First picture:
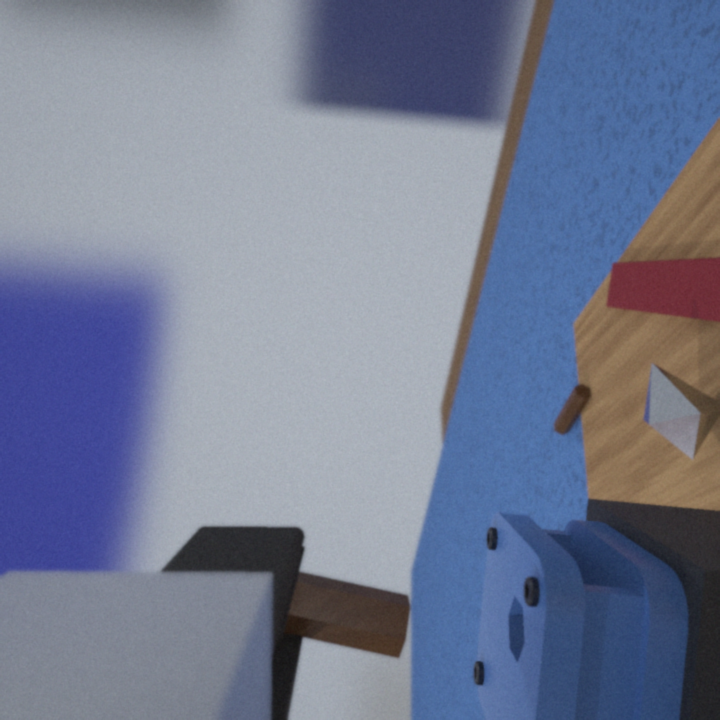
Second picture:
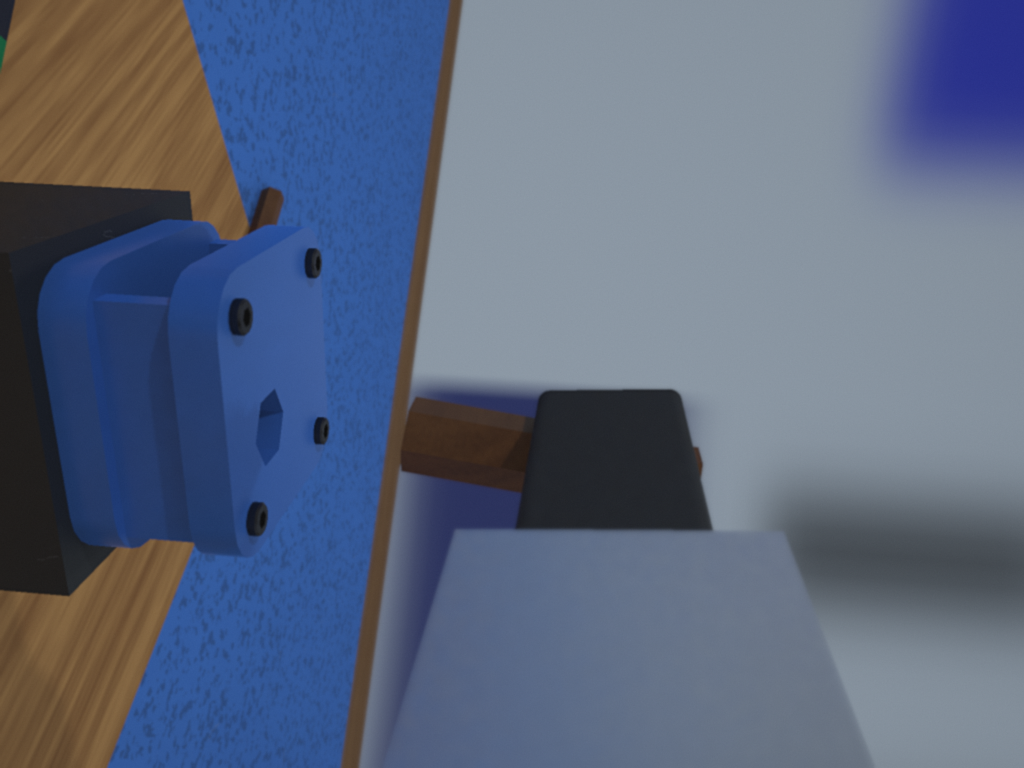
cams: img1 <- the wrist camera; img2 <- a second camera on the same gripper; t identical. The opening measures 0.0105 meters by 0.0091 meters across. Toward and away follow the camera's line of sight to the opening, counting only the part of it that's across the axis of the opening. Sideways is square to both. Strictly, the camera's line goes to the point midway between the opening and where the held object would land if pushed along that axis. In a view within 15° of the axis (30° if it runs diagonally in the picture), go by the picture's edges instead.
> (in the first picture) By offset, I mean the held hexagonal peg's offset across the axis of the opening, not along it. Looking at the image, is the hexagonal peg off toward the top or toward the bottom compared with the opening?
It's off toward the bottom of the image.
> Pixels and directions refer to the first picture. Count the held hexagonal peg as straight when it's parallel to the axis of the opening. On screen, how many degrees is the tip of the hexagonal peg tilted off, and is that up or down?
6.6°, down
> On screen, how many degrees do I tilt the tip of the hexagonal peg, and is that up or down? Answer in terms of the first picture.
6.6°, up
